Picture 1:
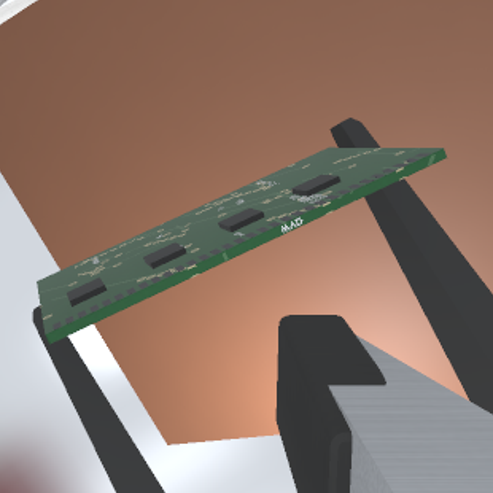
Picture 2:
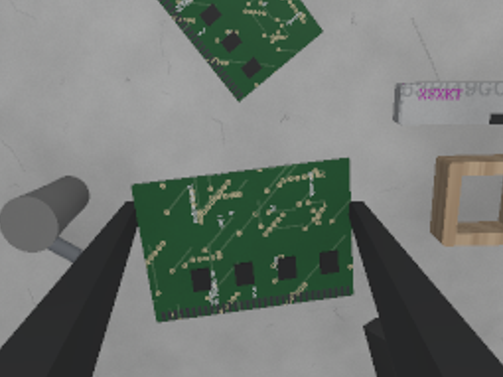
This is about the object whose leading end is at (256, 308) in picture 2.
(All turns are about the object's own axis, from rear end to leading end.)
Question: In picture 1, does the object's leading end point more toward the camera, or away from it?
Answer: Toward
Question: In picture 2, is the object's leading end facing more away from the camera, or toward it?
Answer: Away
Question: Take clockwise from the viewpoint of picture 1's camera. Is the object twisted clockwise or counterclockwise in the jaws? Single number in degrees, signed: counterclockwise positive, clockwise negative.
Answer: -6
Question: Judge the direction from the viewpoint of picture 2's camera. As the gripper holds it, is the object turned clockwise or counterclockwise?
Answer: Counterclockwise
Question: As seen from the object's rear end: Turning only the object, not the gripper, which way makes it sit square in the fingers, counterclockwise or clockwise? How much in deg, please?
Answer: Clockwise, 6 deg
